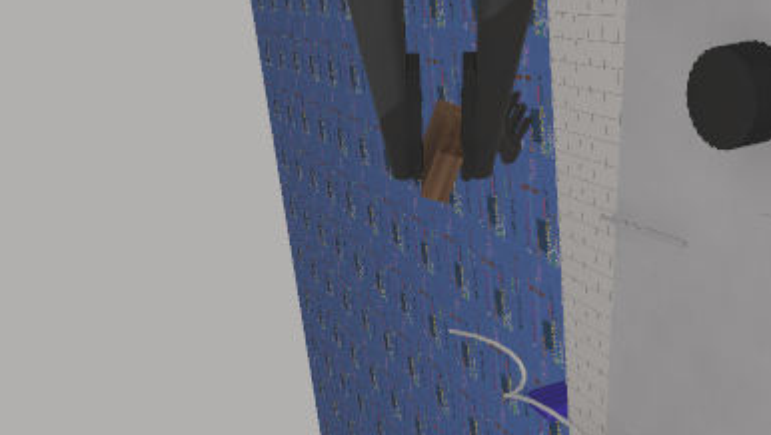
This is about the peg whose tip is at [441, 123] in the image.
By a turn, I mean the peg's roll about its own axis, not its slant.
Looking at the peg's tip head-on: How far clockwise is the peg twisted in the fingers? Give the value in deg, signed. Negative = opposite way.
-19
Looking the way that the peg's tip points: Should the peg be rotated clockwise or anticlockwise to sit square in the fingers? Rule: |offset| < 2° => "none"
anticlockwise
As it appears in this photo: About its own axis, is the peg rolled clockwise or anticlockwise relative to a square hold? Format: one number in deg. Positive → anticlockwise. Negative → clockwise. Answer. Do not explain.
-19
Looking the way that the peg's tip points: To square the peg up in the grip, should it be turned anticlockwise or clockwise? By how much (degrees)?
19° anticlockwise
